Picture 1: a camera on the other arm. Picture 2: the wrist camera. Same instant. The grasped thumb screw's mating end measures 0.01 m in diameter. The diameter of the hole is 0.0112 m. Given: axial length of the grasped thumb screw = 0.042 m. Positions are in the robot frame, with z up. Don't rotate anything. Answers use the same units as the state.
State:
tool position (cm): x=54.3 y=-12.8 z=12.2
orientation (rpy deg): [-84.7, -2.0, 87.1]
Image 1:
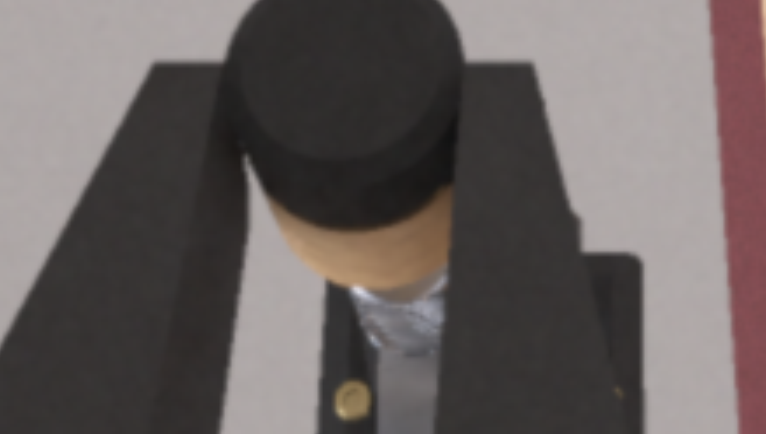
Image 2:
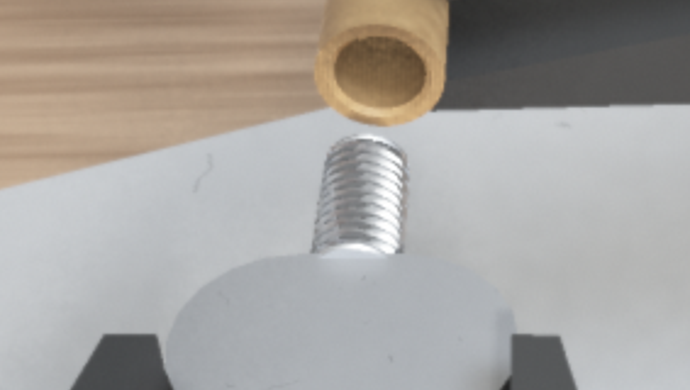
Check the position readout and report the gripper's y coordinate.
-12.8 cm

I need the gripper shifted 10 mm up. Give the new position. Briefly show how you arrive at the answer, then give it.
Now at x=54.3 y=-12.8 z=12.2
Move by x=0.0 y=0.0 z=1.0
x: 54.3 + 0.0 = 54.3
y: -12.8 + 0.0 = -12.8
z: 12.2 + 1.0 = 13.2
Answer: x=54.3 y=-12.8 z=13.2

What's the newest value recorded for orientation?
[-84.7, -2.0, 87.1]
